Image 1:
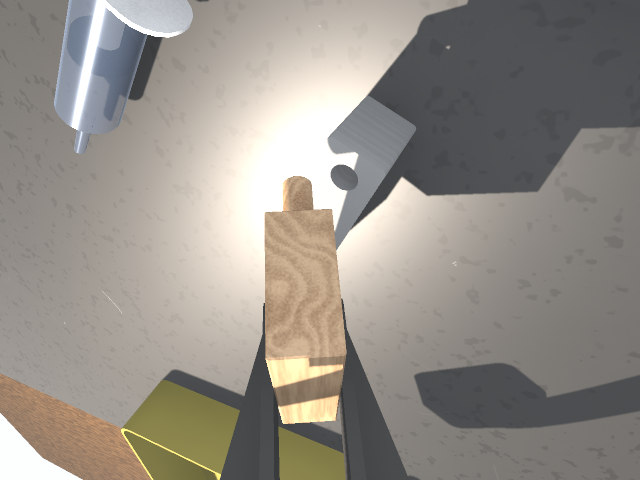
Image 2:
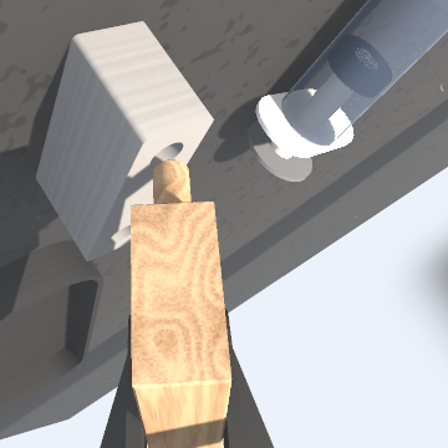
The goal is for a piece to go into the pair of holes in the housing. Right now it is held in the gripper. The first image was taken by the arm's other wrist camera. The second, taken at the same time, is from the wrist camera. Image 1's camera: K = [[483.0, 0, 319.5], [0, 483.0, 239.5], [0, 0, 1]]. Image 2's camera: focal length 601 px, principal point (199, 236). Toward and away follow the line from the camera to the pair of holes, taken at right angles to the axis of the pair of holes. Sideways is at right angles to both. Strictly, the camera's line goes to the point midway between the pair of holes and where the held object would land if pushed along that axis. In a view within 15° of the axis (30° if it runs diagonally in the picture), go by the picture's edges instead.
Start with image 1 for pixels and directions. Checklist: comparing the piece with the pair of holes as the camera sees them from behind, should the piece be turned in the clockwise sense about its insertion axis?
Yes
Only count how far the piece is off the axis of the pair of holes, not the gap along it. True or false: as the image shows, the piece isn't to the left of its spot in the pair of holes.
False
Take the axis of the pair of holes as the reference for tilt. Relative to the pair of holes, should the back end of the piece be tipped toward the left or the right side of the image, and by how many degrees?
Toward the left side, 33 degrees
